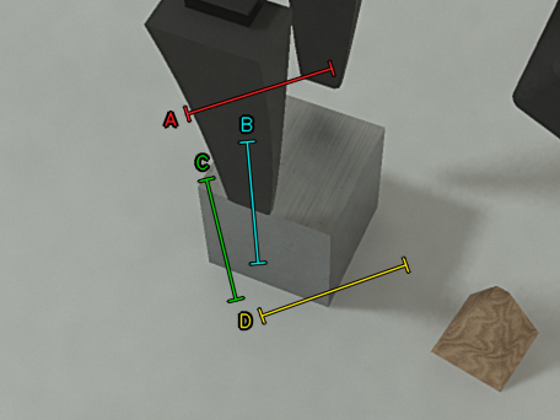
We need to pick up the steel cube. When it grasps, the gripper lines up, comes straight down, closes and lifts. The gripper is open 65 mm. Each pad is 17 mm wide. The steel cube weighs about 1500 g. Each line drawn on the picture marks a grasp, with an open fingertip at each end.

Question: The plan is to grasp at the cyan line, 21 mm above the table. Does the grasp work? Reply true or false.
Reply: false
